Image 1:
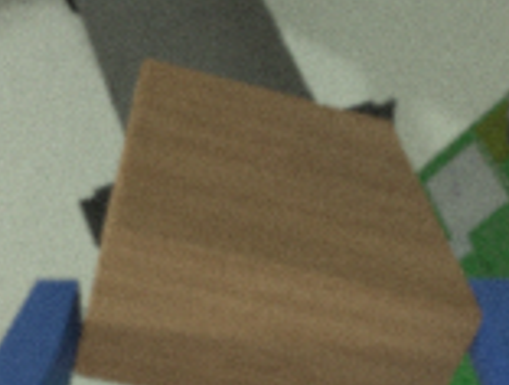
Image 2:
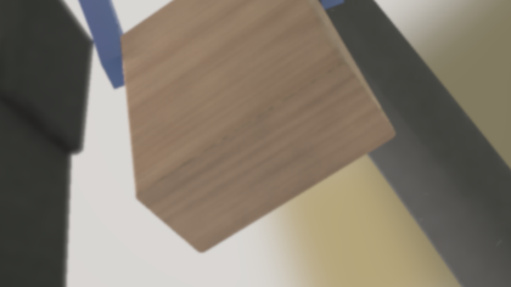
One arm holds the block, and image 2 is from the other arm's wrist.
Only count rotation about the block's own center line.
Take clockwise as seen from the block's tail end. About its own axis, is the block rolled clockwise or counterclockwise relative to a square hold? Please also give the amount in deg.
Clockwise, 16°
